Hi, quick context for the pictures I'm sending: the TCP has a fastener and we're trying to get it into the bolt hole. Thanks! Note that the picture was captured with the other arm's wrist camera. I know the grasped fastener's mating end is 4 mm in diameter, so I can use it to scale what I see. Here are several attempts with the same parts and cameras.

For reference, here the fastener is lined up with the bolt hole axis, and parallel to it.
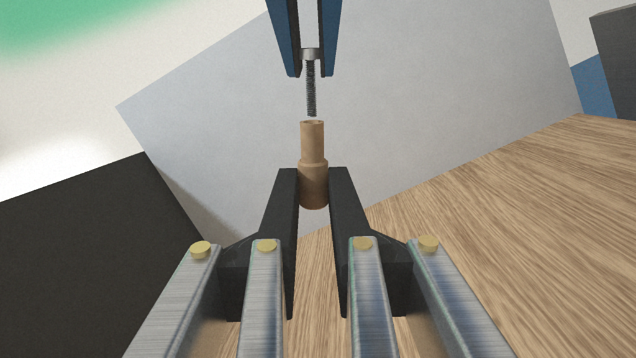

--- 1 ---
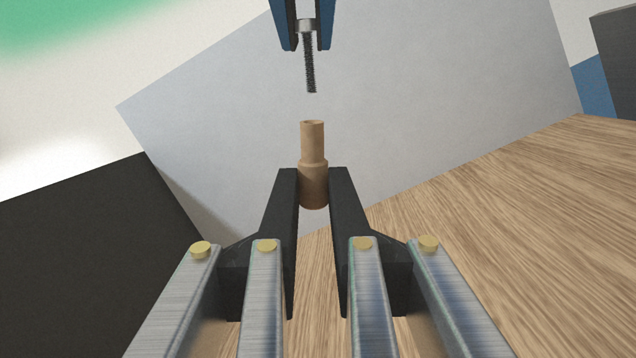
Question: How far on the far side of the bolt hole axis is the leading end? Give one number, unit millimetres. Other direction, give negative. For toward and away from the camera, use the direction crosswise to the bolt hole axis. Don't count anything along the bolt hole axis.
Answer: -2.2
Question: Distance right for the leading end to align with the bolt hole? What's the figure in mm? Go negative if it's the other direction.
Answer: -0.2
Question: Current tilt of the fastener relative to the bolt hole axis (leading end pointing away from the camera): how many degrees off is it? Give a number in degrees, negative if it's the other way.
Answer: -0.6
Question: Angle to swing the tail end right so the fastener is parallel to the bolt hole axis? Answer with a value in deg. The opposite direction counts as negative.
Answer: 3.5
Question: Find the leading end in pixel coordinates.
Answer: [311, 92]
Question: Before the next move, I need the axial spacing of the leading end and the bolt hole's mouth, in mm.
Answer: 10.5 mm

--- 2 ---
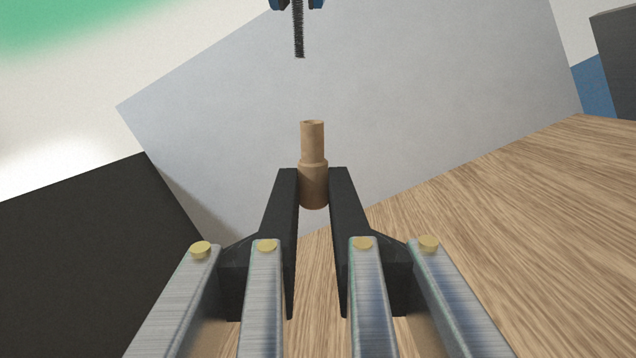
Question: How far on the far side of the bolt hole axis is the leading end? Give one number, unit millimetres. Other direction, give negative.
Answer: -7.0
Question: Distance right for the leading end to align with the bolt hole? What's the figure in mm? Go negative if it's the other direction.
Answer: 3.5
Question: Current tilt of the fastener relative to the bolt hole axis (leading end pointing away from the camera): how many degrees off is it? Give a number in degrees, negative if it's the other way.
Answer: 1.7
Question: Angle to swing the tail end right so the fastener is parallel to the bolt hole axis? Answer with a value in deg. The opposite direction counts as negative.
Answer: 0.4
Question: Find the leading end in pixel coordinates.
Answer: [299, 58]
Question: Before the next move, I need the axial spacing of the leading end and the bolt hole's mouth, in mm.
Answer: 21.8 mm
